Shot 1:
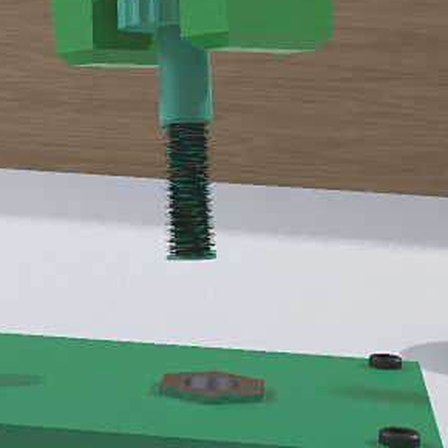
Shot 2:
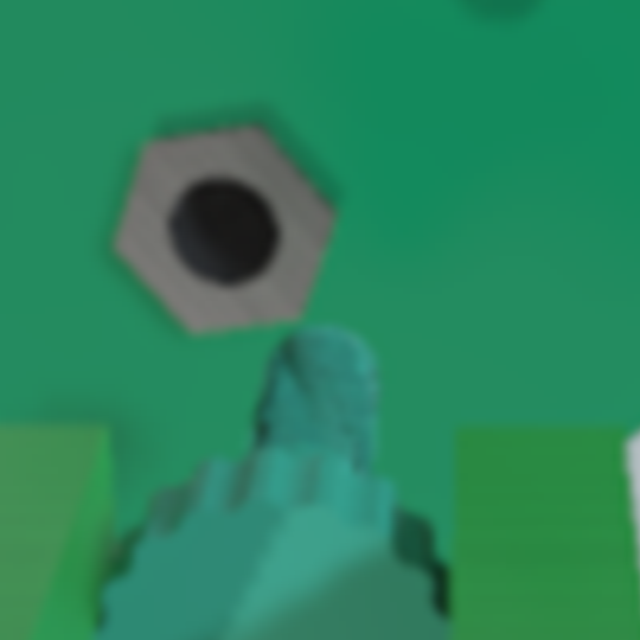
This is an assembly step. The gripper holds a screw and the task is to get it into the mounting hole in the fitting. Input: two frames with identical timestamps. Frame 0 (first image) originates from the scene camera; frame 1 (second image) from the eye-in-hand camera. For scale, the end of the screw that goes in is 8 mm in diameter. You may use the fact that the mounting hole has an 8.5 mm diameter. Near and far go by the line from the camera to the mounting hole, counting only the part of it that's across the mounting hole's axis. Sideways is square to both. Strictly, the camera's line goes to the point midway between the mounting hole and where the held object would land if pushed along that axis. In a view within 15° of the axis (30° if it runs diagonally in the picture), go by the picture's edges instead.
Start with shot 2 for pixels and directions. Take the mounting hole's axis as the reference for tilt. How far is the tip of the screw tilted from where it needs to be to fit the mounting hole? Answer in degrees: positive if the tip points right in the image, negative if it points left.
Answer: -6°
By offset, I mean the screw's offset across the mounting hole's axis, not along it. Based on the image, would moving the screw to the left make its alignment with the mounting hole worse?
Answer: No
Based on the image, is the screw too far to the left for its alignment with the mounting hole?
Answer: No
